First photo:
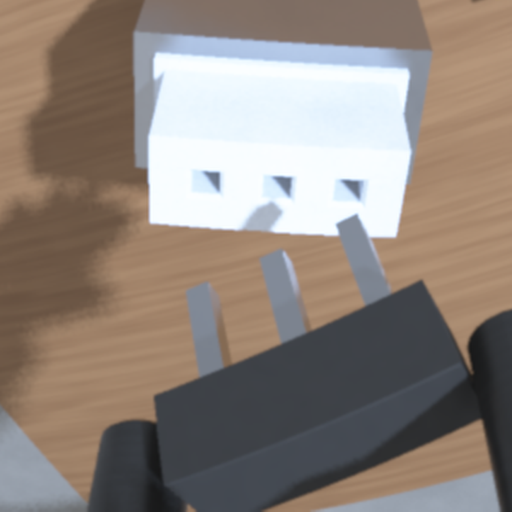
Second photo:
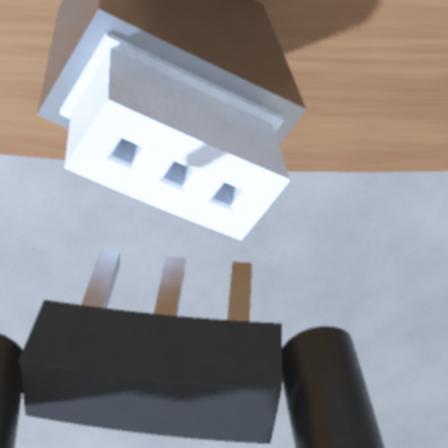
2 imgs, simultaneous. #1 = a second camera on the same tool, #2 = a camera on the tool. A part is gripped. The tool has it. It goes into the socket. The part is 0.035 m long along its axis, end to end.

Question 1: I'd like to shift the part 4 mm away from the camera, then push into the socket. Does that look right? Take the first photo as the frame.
Not yet. Tilt the part's back end 11 deg left, pivoting on its leading end. Turn it 29 deg clockwise, as seen from its back end. Then make that move, and guide it straight in.
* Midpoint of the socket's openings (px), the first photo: (276, 189)
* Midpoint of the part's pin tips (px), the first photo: (275, 260)
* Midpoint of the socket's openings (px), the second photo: (179, 175)
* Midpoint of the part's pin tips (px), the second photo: (175, 264)
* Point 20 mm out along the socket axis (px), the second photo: (185, 240)
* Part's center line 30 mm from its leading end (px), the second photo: (152, 382)
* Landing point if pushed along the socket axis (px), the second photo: (169, 190)
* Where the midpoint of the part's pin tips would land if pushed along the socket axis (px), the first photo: (277, 170)
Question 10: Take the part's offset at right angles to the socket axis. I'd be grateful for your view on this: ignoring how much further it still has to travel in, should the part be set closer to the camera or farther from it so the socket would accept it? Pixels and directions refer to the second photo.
closer
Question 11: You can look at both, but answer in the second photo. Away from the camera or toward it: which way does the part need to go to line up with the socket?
toward
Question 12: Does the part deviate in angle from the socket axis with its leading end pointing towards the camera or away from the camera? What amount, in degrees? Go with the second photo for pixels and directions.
Away, 7 deg
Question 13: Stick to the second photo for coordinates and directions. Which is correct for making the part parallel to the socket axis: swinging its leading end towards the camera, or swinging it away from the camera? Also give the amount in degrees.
Towards, 7 deg
